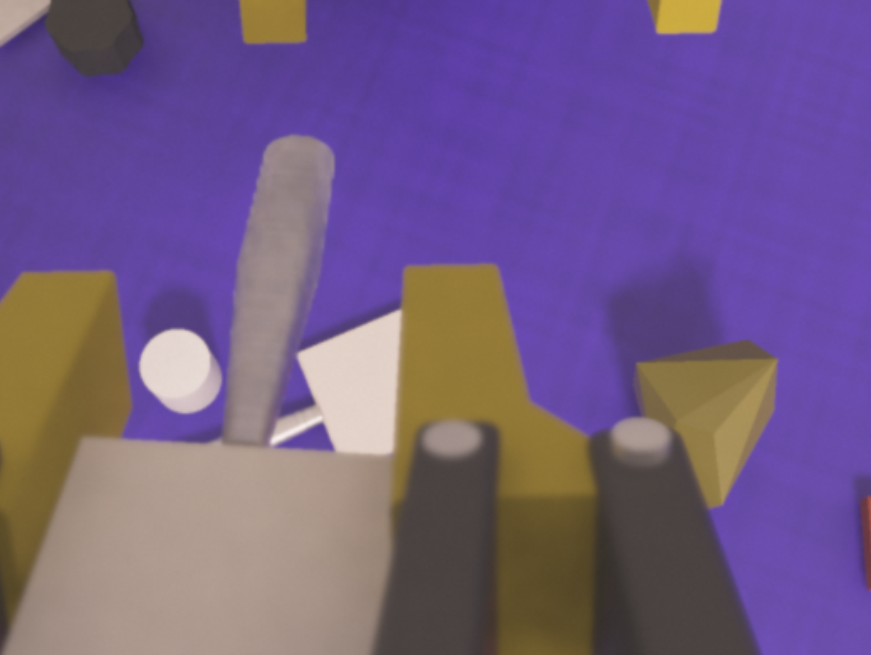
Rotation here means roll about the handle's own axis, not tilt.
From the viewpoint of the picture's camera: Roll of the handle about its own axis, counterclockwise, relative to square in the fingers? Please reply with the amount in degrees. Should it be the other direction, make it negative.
-6
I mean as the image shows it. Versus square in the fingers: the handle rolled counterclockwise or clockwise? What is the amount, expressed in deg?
Clockwise, 6°
